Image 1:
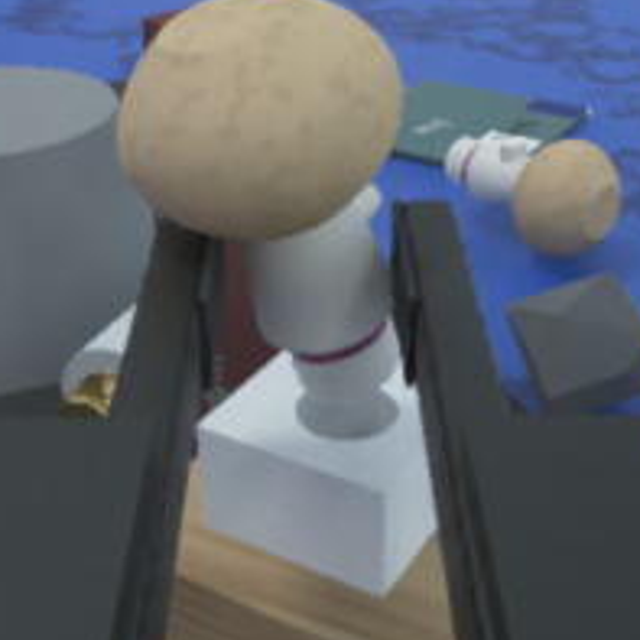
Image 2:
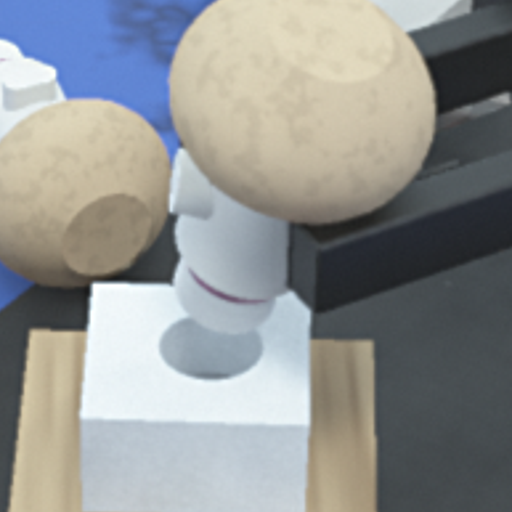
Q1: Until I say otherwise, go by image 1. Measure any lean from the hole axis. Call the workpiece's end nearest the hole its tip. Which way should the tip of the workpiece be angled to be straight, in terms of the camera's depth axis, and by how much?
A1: Toward the camera, 7.0°
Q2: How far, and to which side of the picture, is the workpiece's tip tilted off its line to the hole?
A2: 16.3° to the right
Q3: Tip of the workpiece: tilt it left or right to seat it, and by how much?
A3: Left by 16.3°
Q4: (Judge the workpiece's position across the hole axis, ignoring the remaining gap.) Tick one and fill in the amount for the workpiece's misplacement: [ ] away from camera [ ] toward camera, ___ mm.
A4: Toward camera, 2.0 mm
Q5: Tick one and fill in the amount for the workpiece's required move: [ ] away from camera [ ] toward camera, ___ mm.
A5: Away from camera, 2.0 mm
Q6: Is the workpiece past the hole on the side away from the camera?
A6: No
